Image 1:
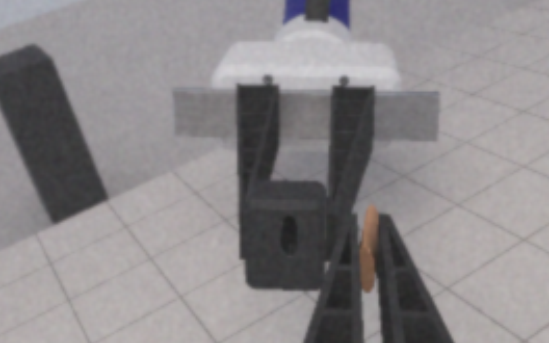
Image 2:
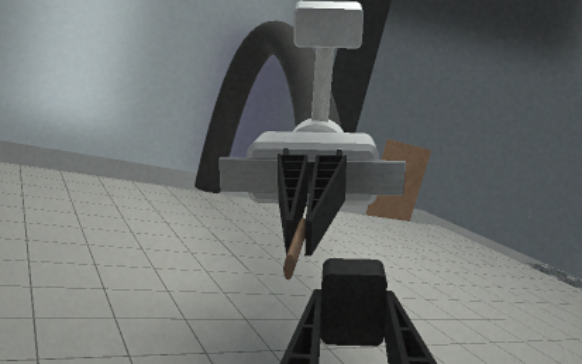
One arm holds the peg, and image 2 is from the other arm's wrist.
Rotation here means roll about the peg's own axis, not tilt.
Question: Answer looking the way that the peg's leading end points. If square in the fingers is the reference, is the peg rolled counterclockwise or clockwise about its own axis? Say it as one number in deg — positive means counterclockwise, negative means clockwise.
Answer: 6

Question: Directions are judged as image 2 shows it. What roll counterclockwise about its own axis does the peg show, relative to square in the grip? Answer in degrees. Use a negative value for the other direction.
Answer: -6
